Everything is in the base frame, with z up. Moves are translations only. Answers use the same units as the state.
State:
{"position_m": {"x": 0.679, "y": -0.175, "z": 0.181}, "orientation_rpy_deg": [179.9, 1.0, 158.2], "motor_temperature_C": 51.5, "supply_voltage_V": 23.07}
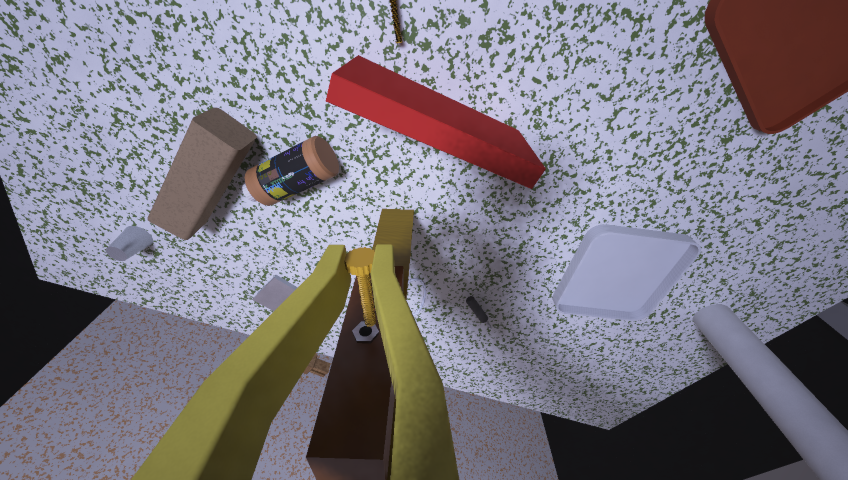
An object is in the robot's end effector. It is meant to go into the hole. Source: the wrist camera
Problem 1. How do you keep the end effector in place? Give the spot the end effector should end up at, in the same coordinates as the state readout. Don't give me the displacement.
{"x": 0.679, "y": -0.175, "z": 0.181}
